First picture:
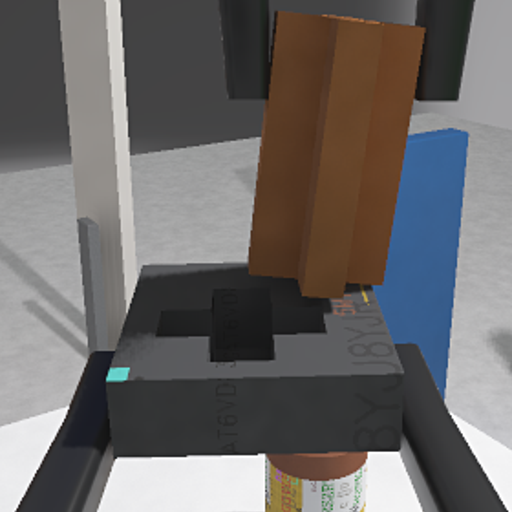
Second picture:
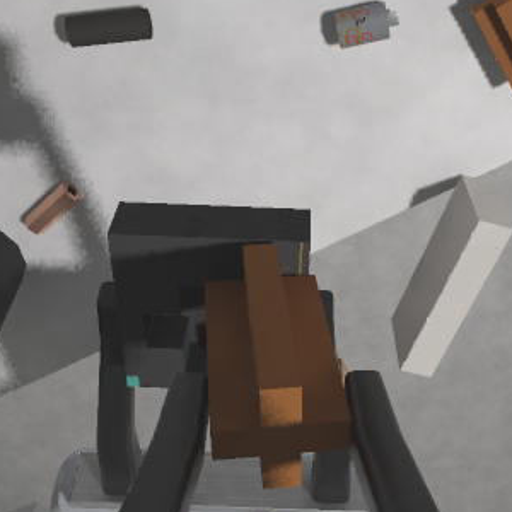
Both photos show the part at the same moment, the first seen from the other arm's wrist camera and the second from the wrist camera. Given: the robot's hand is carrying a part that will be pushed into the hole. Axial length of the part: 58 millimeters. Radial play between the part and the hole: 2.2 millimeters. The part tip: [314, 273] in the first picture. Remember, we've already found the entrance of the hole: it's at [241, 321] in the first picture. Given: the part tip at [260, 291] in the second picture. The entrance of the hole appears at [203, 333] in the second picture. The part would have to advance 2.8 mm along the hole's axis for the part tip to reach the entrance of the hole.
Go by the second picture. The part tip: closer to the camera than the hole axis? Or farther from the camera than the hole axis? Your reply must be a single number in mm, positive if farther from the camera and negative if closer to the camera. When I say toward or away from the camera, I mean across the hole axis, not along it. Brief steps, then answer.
The second picture: tip at [260, 291], hole at [203, 333]
The first picture: tip at [314, 273], hole at [241, 321]
Let g be the gap along the axis, d the offset away from the second picture's camera, and s the offset to the right in the second picture
s ≈ 15.0 mm
In the second picture it looks -14.3 mm out along the axis: 0.66 g + 0.75 d - 0.04 s = -14.3
In the first picture it looks 10.7 mm out along the axis: 0.9 g - 0.43 d - 0.05 s = 10.7
Solving: g = 2.8 mm, d = -20.7 mm
Answer: -20.7
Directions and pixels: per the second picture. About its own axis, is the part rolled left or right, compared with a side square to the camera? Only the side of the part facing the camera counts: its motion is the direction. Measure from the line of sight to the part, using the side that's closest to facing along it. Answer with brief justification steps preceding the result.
Across its tip, its midline runs from [205, 294] to [314, 287]
Square to the camera, that would run from [206, 299] to [314, 283]
So it's rolled about 5° right
Answer: Right
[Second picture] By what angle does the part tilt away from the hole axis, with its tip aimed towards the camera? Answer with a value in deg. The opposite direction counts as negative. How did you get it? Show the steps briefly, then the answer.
If it were straight, the part would be seen about 38° from end-on
It's seen about 35° from end-on
Its rear end leans 38 - 35 = 3° closer to the camera, so its tip points farther from the camera
Answer: -3
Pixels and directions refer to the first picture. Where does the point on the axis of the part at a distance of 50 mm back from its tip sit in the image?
[343, 56]
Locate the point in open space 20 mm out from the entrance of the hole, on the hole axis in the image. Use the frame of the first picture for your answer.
[238, 233]
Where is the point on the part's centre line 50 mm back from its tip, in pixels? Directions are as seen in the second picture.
[278, 415]
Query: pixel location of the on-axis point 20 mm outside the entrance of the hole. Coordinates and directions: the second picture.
[195, 379]
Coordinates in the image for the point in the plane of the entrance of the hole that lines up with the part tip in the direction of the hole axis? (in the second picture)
[261, 285]
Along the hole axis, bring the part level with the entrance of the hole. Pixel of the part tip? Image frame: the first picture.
[314, 284]
